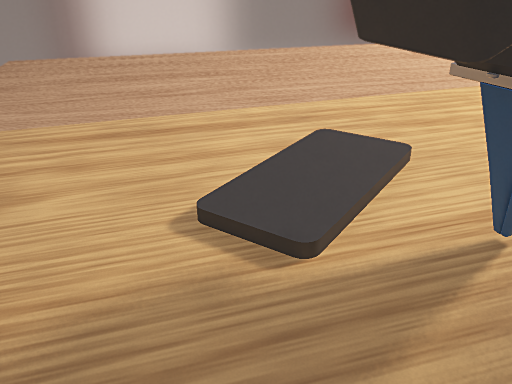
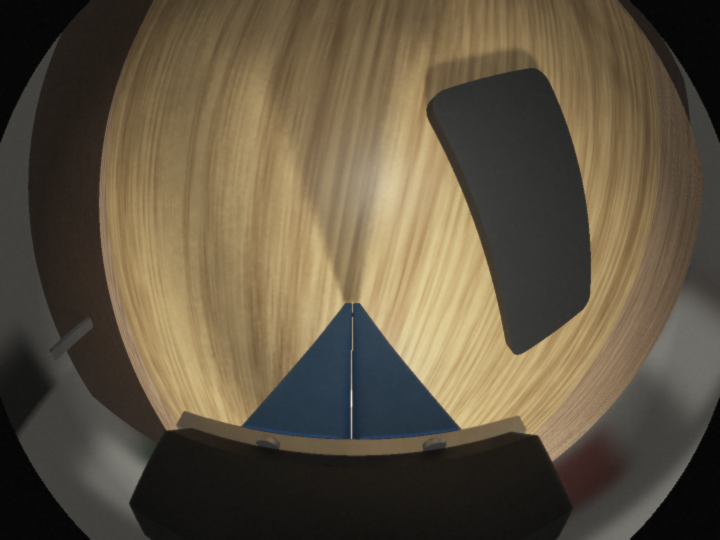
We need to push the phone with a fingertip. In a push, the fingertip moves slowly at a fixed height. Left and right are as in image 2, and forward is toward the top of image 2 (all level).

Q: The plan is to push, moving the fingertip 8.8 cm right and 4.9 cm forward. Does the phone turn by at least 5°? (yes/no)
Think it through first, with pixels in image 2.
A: The push goes from (352, 312) to (532, 215).
In image 2, it goes mostly right.
The center of mass is at (541, 225).
The push's line passes above the center of mass.
Pushing right, above the center of mass, turns it clockwise.
Answer: yes

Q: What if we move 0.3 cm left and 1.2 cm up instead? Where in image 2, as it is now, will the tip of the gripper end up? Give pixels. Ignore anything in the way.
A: (344, 327)

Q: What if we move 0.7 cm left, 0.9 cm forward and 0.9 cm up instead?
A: (336, 304)
